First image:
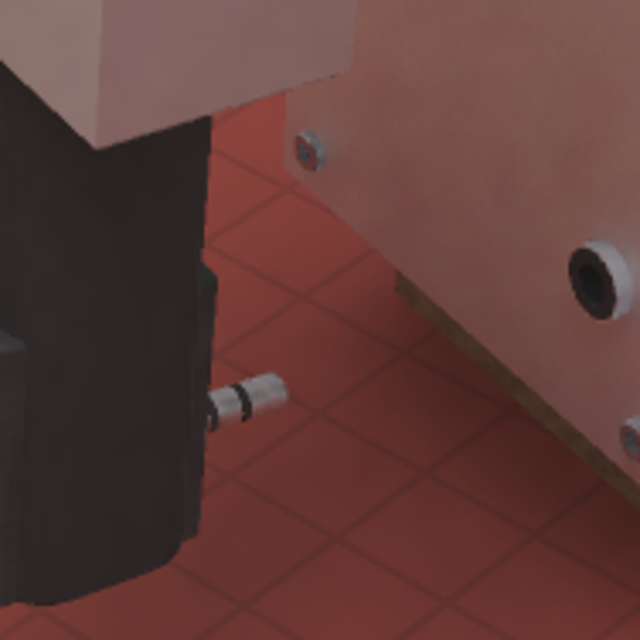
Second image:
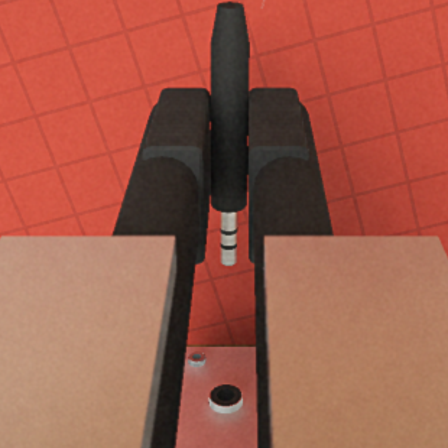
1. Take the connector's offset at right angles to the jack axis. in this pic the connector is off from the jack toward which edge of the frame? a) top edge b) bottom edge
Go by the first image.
a
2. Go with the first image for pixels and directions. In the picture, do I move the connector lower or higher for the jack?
Move it lower in the picture.
